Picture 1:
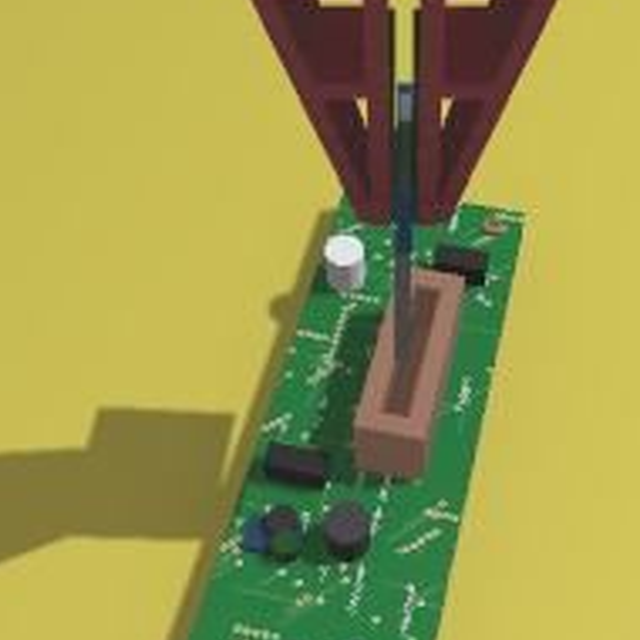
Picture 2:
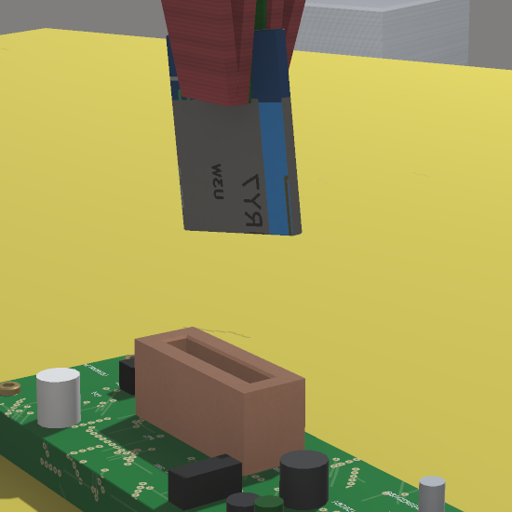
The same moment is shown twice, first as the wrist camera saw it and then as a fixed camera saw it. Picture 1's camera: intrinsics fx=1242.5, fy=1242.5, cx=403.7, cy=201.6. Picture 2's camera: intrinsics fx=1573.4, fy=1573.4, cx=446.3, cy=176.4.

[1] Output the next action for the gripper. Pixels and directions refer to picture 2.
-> Swing the grasped object's back end 5.0 deg right and 5.9 deg closer to the camera, pivoting on its bottom. Twist it 12.8 deg clockwise, as seen from its back end. Shift the grasped object 4.0 mm left and 6.3 mm farther from the camera. Then push it straight in.
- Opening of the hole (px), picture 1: (411, 347)
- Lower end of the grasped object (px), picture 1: (401, 300)
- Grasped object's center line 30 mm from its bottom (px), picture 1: (404, 146)
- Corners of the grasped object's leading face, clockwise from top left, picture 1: (394, 246), (407, 246), (408, 361), (394, 361)
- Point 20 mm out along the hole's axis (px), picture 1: (412, 275)
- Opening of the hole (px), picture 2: (217, 357)
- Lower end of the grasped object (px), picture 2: (241, 232)
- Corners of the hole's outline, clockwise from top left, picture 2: (164, 340), (186, 335), (273, 376), (250, 382)
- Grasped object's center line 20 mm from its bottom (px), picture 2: (230, 107)
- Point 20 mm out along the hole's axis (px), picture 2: (216, 241)
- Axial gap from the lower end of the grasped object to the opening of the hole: 23.2 mm
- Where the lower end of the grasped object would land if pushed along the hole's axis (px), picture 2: (241, 370)
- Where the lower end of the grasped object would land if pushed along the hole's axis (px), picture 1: (401, 384)
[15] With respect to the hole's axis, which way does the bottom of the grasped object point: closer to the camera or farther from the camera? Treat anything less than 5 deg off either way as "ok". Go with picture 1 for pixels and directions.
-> Closer
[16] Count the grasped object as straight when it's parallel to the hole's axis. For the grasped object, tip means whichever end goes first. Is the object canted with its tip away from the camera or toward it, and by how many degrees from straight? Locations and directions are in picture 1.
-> Tip toward the camera, 7.7°
